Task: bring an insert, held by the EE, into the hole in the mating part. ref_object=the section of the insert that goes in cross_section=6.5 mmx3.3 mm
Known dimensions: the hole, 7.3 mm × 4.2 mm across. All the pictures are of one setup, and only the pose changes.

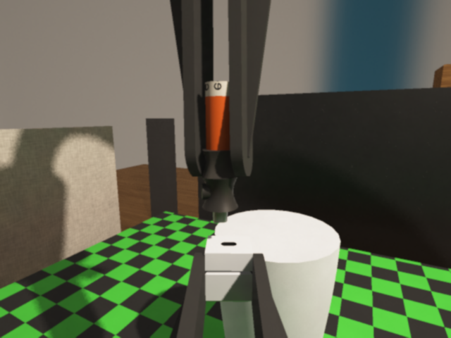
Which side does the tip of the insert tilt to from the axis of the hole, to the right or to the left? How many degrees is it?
0°
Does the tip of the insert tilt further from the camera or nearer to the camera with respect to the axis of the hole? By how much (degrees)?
0°
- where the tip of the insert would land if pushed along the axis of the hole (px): (220, 243)
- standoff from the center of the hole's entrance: 10 mm

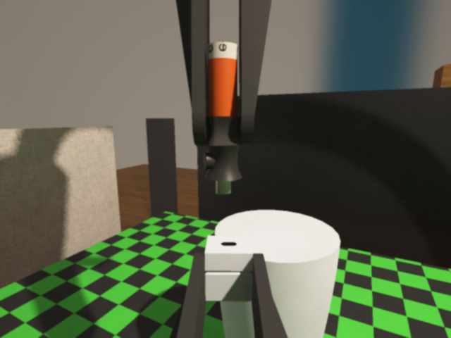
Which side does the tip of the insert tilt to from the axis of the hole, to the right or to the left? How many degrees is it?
0°
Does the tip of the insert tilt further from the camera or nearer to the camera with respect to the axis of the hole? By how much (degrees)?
0°
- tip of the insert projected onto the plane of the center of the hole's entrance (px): (223, 245)
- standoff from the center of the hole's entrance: 24 mm

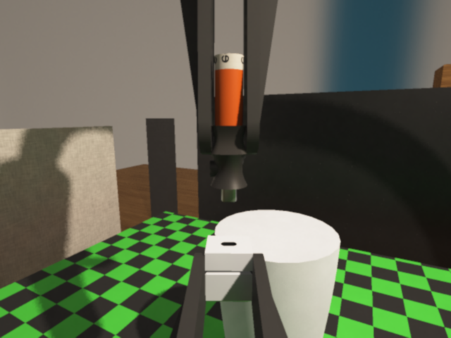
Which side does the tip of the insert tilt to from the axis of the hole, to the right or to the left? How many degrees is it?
0°
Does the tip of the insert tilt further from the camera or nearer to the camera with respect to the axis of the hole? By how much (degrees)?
0°
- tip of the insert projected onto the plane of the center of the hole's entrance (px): (228, 243)
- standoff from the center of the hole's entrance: 20 mm

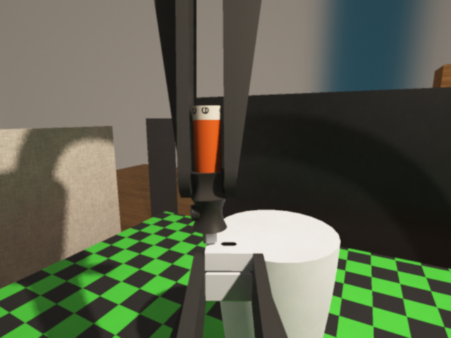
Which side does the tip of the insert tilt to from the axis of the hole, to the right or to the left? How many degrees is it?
1° right
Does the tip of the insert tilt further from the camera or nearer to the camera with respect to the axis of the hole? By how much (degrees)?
1° nearer
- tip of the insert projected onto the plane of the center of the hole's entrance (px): (210, 244)
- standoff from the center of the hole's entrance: 1 mm
